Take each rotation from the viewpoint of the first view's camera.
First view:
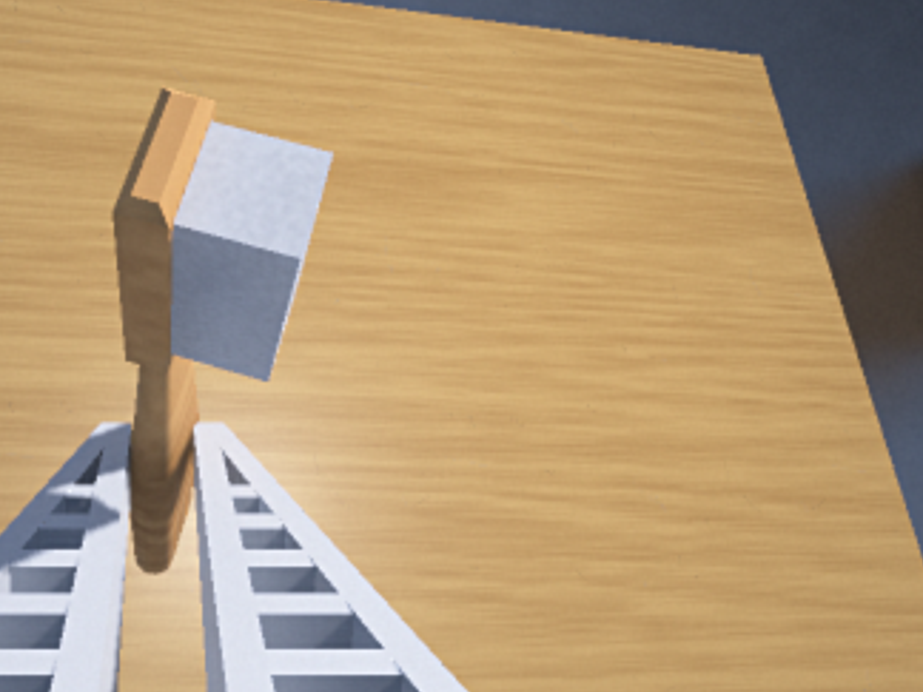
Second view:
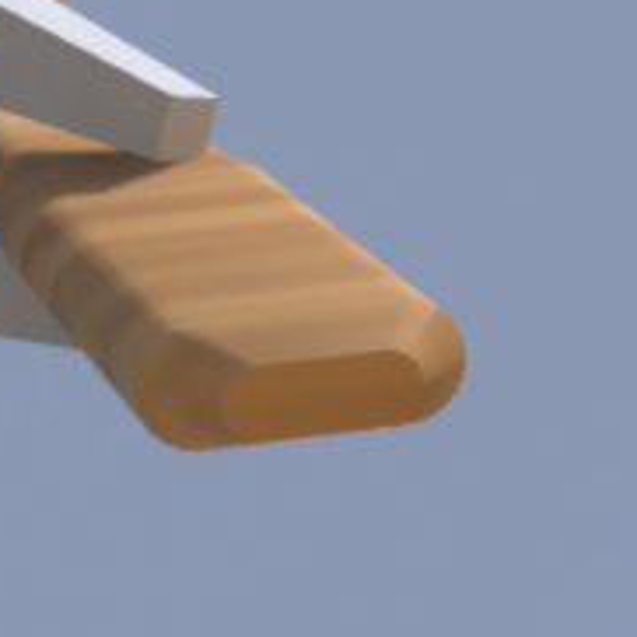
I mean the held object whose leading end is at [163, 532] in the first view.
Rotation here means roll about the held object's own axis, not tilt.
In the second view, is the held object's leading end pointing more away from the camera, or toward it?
toward

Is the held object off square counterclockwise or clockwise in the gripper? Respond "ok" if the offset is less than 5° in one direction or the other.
clockwise
